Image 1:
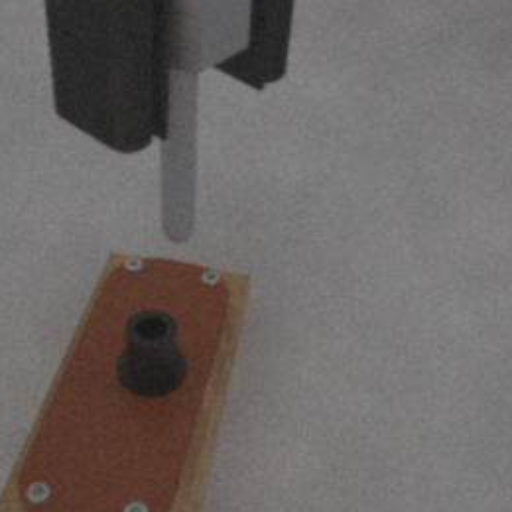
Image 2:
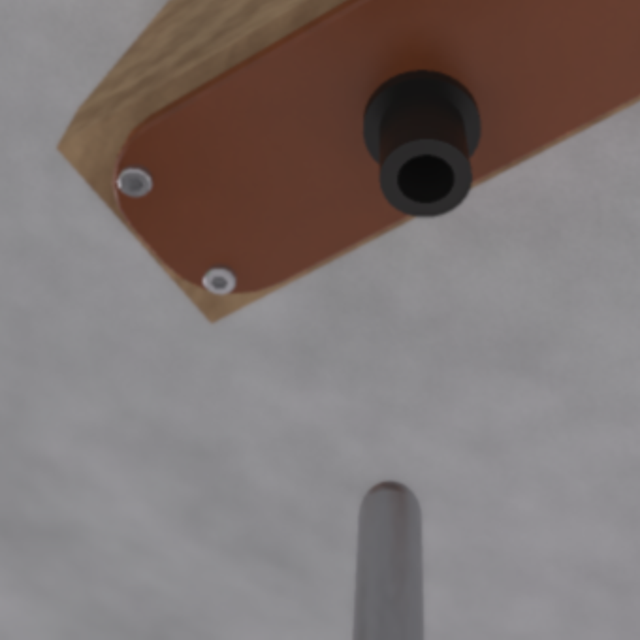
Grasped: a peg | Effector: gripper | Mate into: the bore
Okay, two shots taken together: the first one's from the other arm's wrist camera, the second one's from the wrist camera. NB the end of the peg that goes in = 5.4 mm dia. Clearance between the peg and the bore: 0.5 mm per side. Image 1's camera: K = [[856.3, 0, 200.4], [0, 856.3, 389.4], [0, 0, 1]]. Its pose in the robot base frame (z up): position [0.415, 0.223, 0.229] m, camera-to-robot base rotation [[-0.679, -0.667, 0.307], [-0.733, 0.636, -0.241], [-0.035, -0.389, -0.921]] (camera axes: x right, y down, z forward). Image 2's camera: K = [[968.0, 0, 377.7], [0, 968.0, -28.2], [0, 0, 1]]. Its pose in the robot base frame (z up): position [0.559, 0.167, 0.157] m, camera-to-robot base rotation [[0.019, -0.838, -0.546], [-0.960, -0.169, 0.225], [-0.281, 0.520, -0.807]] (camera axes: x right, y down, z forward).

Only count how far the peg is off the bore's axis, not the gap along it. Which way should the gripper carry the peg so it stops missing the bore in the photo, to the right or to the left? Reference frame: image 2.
It should carry it to the right.

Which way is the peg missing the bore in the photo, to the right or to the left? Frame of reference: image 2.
It's missing it to the left.

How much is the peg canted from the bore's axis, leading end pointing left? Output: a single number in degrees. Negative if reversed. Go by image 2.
-1

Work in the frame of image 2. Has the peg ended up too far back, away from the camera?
Yes

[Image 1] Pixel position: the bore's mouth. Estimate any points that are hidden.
(151, 327)

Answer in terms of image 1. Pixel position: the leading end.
(178, 238)

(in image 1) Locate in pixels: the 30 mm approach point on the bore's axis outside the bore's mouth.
(150, 200)

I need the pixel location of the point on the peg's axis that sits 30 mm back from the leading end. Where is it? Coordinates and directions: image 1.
(178, 62)

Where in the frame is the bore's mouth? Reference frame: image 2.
(425, 179)

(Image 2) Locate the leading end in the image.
(390, 489)

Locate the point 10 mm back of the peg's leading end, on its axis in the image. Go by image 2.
(388, 602)

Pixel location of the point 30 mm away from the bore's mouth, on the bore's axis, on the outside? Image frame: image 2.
(442, 387)

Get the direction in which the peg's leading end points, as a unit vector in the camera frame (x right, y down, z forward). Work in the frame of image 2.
[0.03, -0.38, 0.93]

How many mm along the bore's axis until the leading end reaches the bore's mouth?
30.4 mm

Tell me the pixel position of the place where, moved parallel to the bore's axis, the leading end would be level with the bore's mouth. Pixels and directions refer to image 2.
(387, 259)

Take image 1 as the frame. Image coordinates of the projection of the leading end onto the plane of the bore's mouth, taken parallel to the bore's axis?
(175, 368)

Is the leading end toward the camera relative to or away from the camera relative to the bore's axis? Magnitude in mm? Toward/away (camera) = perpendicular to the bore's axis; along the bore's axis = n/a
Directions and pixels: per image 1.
Toward, 10.9 mm

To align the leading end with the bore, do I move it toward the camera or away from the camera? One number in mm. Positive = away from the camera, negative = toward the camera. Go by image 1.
10.9
